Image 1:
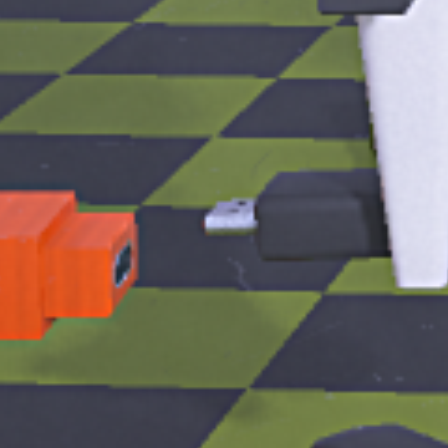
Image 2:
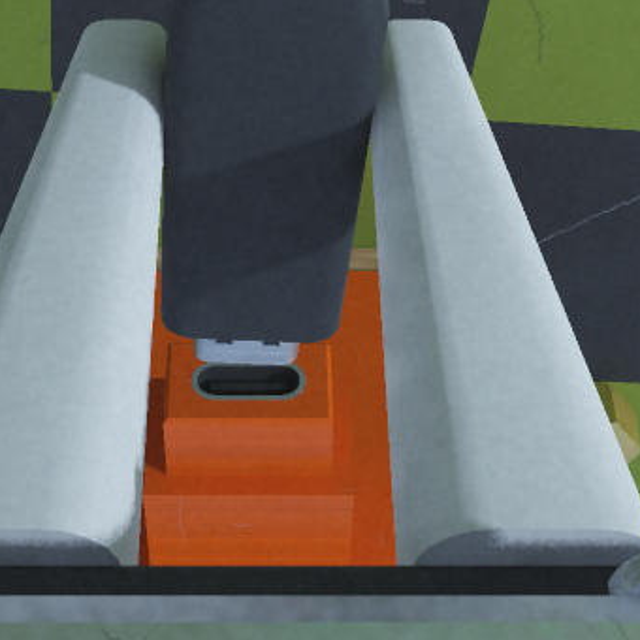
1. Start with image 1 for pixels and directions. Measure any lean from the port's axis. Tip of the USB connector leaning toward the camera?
No
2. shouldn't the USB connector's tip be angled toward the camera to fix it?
yes
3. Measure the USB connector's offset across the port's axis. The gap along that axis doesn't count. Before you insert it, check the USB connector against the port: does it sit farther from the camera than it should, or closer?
Closer
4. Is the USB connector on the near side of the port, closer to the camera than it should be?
Yes
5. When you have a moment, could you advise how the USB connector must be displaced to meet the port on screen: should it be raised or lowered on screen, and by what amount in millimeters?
Lowered, 5.5 mm
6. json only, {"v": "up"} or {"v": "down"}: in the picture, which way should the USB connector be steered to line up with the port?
{"v": "down"}
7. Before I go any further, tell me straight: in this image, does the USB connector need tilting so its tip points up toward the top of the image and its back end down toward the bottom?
Yes
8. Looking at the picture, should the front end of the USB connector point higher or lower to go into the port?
higher
